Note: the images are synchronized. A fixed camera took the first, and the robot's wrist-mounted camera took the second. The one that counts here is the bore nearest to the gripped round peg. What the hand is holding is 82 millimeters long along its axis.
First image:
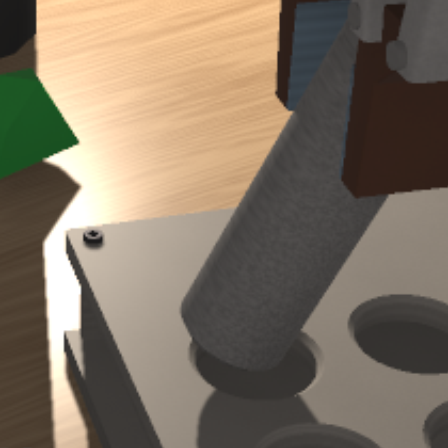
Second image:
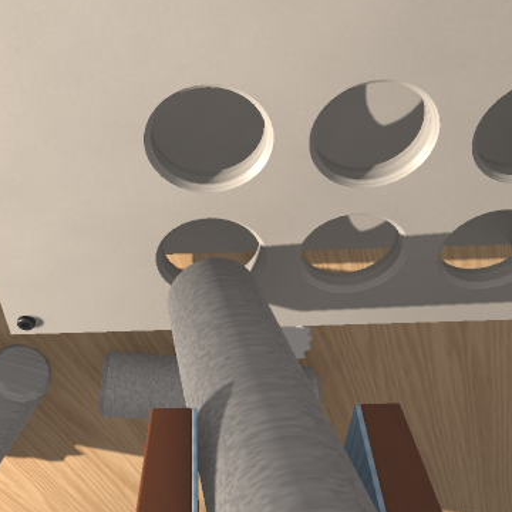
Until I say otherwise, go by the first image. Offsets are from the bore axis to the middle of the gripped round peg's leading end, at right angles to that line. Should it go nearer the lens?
No
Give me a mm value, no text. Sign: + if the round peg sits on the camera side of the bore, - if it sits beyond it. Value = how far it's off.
3
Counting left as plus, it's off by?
6 mm
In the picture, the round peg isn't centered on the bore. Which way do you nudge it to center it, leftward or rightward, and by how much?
Rightward, 6 mm
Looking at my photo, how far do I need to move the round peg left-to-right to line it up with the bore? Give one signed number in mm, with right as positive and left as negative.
+6 mm
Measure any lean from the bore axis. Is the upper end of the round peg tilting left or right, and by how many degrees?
Right, 22 degrees
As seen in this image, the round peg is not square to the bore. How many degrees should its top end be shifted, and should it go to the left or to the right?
22 degrees, to the left
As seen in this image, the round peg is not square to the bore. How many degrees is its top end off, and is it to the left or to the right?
22 degrees, to the right
